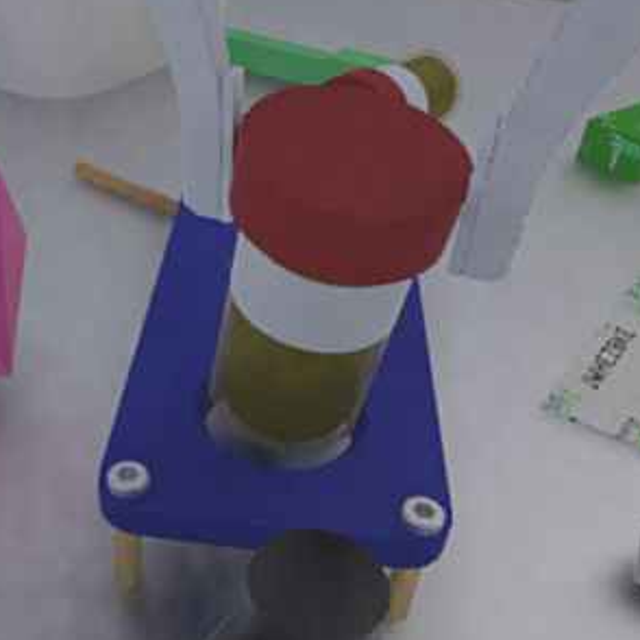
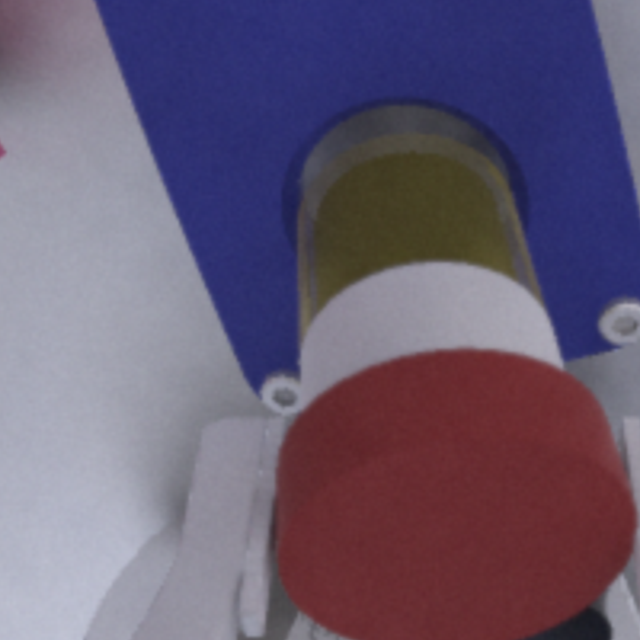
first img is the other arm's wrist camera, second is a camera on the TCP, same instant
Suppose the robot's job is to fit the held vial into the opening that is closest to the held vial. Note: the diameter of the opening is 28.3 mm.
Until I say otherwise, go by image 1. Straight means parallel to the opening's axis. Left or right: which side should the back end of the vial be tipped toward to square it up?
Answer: Left

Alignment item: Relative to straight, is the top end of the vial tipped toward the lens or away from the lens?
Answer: The top end is tipped 8° toward the lens.
